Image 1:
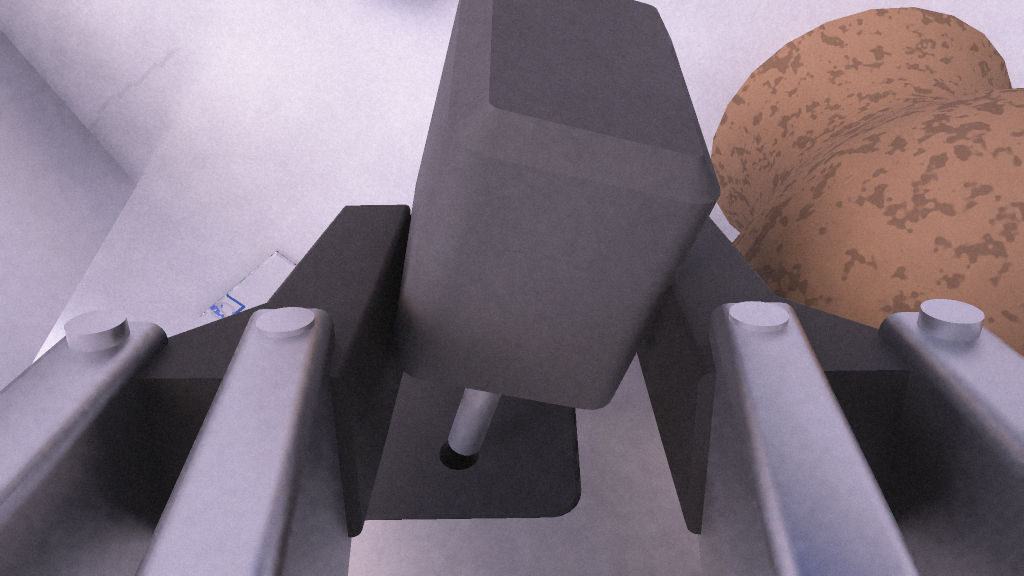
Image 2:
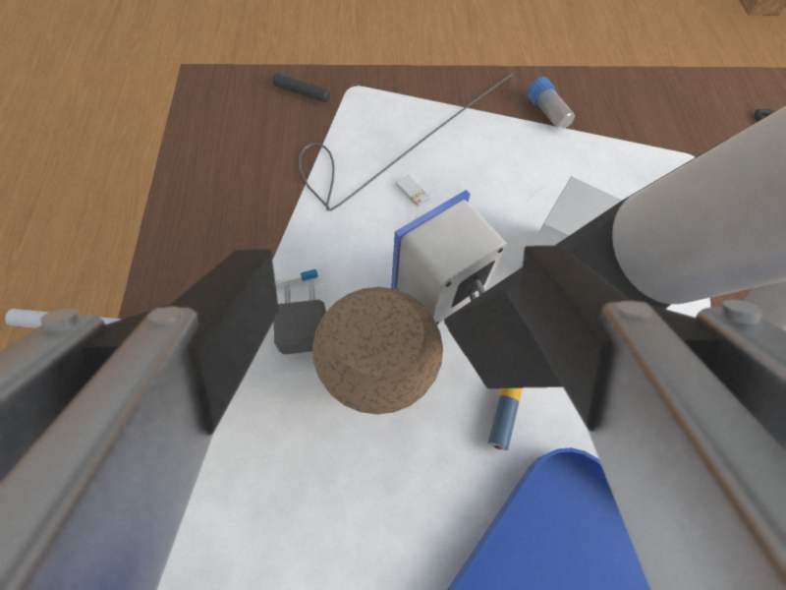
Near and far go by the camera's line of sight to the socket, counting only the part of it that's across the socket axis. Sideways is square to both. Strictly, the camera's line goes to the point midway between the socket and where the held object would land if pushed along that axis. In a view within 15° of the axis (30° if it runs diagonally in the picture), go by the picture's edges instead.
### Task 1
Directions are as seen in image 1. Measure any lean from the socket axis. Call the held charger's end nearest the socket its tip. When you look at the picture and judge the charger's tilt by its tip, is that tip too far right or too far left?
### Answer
The tip is too far left.
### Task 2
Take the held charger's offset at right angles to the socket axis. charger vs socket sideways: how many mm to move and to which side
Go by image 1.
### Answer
0.6 mm, left
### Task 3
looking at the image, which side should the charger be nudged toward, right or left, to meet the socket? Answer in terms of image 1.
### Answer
left
